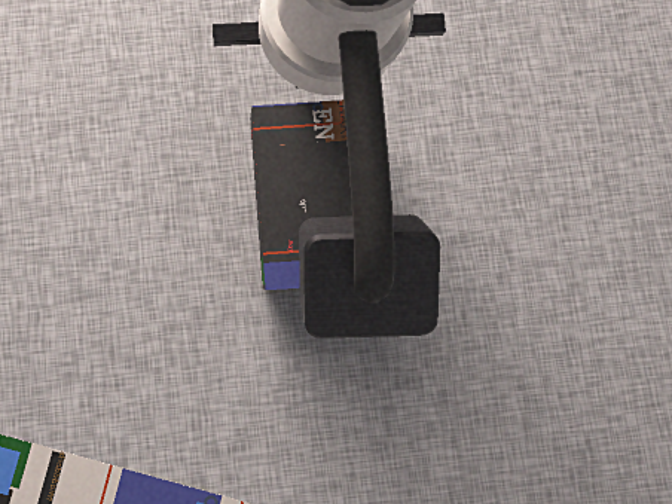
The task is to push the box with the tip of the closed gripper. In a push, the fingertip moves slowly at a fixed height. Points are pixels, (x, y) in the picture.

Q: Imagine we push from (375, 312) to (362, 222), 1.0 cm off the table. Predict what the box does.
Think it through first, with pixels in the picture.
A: In the picture, it goes mostly up.
The center of mass is at (316, 195).
The push's line passes right of the center of mass.
Pushing up, right of the center of mass, turns it counterclockwise.
Answer: It slides, and turns counterclockwise by about 10° (seen from above).
